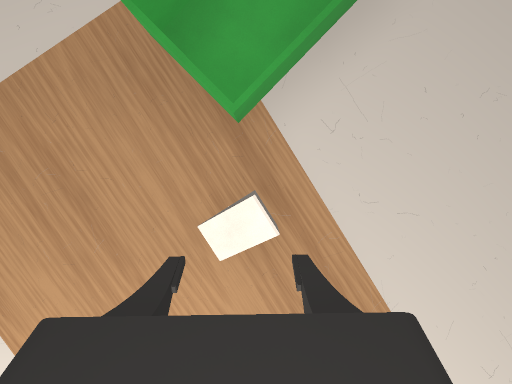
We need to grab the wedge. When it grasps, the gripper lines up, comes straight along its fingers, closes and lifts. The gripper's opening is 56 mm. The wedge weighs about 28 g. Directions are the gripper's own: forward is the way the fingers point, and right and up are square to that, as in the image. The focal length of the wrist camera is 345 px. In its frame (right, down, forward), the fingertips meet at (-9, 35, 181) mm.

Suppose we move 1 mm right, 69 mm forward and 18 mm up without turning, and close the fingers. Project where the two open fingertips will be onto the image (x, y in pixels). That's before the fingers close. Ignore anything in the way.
(202, 176) and (284, 175)

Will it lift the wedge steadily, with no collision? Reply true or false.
false
